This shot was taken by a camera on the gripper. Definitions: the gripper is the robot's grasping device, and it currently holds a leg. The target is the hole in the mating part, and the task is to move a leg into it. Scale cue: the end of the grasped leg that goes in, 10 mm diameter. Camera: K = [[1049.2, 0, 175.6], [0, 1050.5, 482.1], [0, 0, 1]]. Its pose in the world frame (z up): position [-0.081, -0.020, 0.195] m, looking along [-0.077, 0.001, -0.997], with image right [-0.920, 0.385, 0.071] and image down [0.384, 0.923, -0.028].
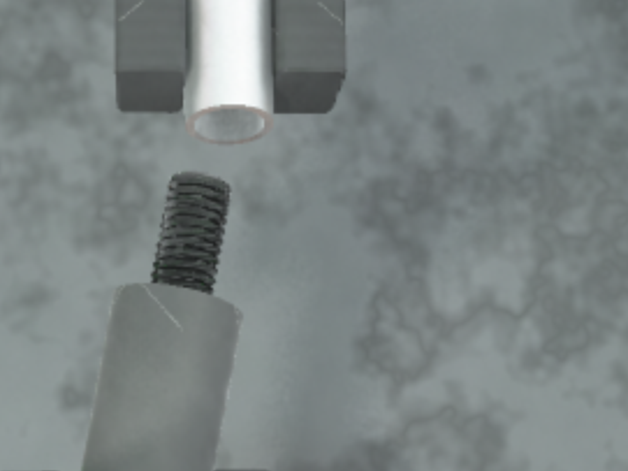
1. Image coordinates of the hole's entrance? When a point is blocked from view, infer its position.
[229, 125]

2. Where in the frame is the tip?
[200, 184]

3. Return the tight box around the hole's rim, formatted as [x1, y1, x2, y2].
[194, 108, 264, 140]

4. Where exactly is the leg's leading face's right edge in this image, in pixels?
[231, 188]

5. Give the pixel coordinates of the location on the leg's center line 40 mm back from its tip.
[153, 438]

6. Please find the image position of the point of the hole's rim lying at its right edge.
[264, 124]

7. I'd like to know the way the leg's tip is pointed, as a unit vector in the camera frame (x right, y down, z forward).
[0.18, -0.98, 0.12]

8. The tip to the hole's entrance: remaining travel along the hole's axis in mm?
9 mm

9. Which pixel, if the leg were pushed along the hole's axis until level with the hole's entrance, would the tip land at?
[200, 126]

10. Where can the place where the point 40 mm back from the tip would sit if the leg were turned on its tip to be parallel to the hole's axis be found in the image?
[205, 442]

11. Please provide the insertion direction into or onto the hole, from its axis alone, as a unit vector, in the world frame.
[-0.38, -0.92, -0.09]

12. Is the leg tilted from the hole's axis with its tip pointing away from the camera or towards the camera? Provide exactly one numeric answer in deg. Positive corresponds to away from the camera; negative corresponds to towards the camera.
1

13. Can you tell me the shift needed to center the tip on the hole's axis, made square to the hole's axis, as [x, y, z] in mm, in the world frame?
[-4.2, 1.7, 0.5]

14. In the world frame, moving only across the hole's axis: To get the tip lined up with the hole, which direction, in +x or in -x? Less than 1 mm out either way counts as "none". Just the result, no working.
-x

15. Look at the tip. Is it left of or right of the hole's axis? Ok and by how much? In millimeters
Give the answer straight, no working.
left, 5 mm

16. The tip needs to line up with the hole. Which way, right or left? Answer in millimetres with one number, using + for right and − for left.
5

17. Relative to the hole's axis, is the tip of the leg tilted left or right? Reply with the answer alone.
right

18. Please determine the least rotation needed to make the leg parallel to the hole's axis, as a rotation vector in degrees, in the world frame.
[0, -1, 11]
